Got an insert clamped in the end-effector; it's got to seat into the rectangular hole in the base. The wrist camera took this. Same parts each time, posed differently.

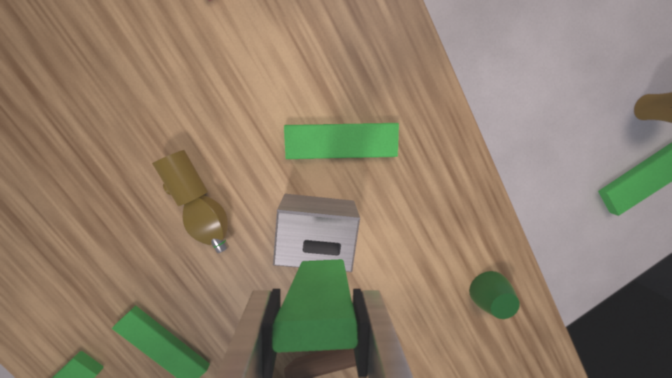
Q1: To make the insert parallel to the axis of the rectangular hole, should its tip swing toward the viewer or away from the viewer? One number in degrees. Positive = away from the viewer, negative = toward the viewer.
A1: -16
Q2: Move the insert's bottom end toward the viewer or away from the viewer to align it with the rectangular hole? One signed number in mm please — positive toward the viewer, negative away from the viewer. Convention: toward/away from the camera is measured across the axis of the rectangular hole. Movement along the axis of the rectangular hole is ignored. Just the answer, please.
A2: -2
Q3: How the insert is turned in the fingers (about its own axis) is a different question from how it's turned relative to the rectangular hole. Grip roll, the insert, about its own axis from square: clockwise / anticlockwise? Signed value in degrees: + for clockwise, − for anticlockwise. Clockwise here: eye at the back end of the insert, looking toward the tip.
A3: -4
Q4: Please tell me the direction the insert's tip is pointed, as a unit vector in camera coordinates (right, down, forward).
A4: [-0.01, 0.04, 1.00]

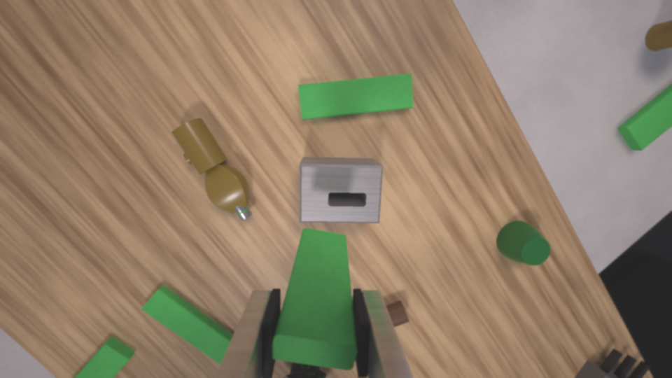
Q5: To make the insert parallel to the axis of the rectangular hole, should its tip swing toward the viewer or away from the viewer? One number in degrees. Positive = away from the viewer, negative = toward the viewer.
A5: +1
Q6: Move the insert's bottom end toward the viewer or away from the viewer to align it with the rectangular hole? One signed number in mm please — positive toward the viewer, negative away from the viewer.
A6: +7
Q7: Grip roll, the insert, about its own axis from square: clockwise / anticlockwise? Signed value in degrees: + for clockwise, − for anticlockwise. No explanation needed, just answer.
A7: +9
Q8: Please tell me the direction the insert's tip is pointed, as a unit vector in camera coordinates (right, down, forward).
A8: [0.00, -0.23, 0.97]

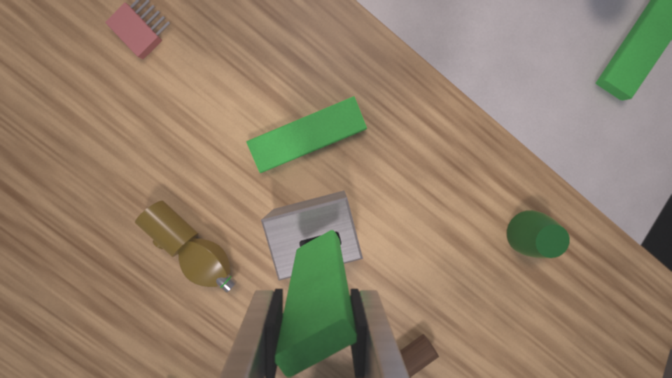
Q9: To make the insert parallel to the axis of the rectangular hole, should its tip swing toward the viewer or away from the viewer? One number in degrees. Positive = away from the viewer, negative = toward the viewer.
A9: +4
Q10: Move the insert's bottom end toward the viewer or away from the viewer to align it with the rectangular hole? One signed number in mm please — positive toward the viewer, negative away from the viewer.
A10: -2
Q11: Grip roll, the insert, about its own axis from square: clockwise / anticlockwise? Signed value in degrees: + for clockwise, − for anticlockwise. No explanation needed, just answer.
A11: -31
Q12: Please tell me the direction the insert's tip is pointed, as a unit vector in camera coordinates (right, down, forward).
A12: [-0.05, -0.16, 0.99]

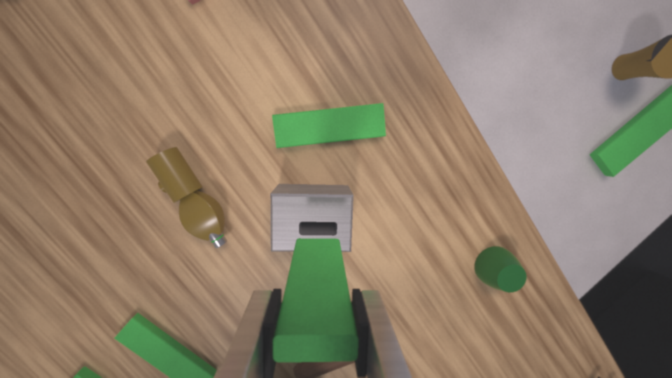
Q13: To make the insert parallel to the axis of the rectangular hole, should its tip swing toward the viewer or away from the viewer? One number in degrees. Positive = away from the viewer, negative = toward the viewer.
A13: 0
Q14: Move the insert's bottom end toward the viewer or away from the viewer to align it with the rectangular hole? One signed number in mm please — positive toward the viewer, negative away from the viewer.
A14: 0
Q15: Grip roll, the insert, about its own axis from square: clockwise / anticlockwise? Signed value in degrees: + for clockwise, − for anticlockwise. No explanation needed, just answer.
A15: 0
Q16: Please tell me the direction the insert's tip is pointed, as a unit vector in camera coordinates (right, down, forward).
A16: [-0.05, -0.16, 0.99]

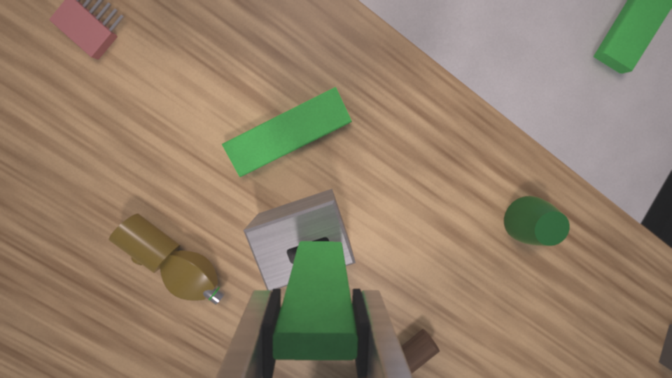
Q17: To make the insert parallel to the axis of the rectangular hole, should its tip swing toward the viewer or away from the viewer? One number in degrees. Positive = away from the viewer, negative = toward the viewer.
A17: -1
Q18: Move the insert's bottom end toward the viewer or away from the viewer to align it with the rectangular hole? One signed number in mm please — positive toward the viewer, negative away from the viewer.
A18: -2
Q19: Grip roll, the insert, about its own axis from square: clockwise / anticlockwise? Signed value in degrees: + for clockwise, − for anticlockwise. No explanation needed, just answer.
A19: 0
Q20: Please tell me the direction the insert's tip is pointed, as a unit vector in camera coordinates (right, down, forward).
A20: [-0.03, -0.13, 0.99]
